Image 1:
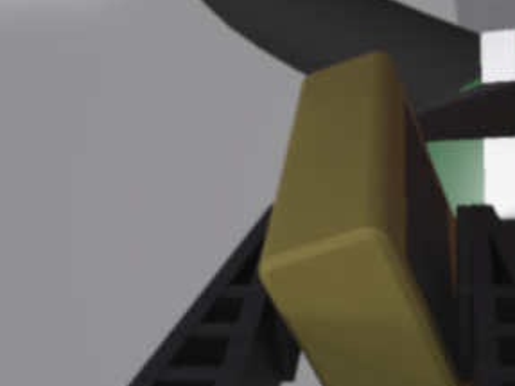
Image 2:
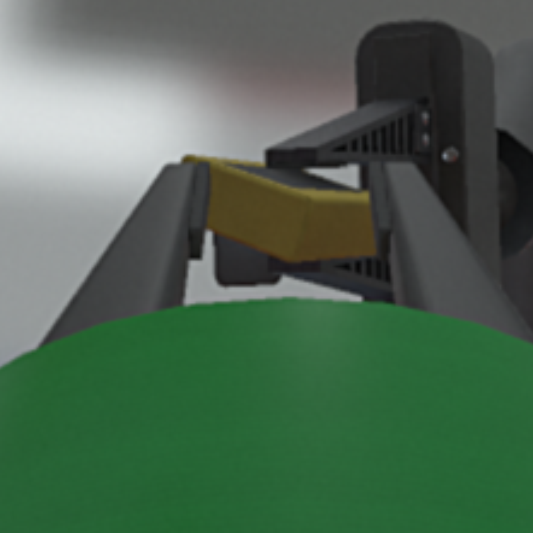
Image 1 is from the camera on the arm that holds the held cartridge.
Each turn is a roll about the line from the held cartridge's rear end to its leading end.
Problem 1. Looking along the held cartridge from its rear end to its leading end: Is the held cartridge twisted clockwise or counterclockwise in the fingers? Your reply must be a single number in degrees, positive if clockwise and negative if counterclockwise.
-19
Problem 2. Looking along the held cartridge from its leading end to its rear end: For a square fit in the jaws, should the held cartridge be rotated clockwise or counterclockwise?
Counterclockwise
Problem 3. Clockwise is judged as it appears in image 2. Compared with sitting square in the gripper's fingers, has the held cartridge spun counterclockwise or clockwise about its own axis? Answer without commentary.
Clockwise
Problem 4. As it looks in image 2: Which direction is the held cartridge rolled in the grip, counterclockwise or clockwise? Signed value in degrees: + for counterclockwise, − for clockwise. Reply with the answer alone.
-19
